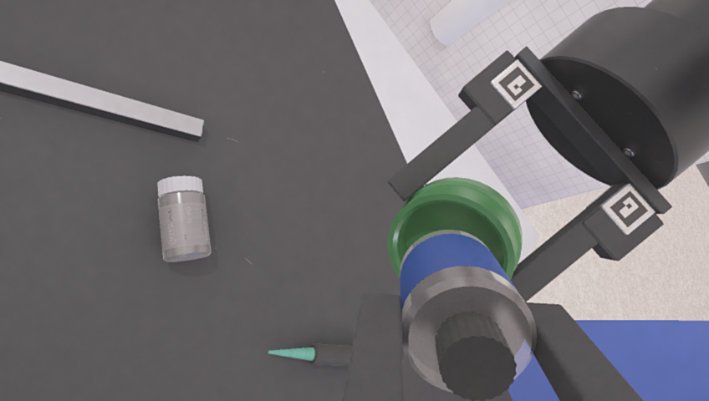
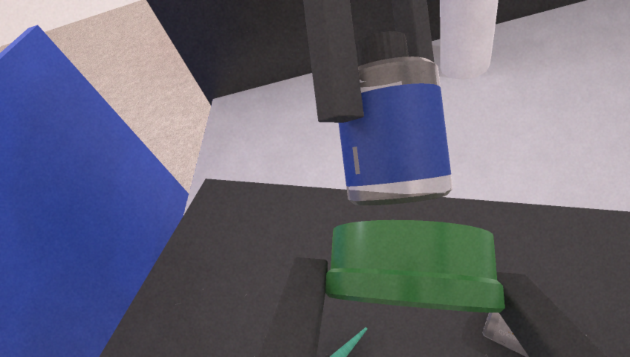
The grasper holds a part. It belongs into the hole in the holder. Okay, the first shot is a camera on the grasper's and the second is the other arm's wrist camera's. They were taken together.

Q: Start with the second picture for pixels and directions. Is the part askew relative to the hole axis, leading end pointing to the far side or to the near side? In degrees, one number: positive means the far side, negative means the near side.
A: 20
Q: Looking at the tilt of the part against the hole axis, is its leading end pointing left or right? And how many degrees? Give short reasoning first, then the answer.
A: Leading end at [399, 198]
50 mm back along its center line: [383, 68]
If it were straight, that would be at [399, 85]
The difference has a component of 14.7 px left
At about 2.55 px/mm, that's 14.7 / 2.55 = 5.8 mm
Its rear end leans asin(5.8 / 50) = 7° that way, so its leading end points right
So: Right, 7°
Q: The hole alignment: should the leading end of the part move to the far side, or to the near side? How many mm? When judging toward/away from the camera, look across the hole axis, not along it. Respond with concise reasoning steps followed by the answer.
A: The second picture: leading end at [399, 198], hole at [408, 235]
The first picture: leading end at [447, 273], hole at [446, 254]
Let g be the gap along the axis, d the offset away from the second picture's camera, and s the offset to the right in the second picture
s ≈ -3.3 mm
In the second picture it looks 13.5 mm out along the axis: 0.99 g - 0.16 d = 13.5
In the first picture it looks 6.5 mm out along the axis: 0.48 g + 0.74 d - 0.47 s = 6.5
Solving: g = 13.3 mm, d = -2.0 mm
So: Far side, 2.0 mm
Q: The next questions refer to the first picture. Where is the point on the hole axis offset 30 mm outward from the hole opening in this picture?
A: [427, 287]
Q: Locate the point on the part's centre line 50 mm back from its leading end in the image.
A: [470, 346]
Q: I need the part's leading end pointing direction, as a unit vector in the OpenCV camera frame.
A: [0.11, -0.23, 0.97]
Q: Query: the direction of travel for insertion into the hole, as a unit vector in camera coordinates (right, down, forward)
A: [0.45, -0.30, 0.84]
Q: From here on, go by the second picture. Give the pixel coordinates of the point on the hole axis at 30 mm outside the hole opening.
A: [407, 159]
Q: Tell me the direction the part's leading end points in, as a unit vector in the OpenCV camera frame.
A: [0.12, 0.99, 0.00]
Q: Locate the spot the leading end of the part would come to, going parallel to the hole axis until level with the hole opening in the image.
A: [399, 233]
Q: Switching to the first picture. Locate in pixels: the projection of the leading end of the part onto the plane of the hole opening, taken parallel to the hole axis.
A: [454, 259]
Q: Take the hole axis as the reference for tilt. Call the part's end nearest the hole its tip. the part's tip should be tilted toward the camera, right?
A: yes
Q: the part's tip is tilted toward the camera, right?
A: no
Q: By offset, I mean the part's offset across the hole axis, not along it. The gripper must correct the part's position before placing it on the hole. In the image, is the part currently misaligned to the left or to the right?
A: To the right
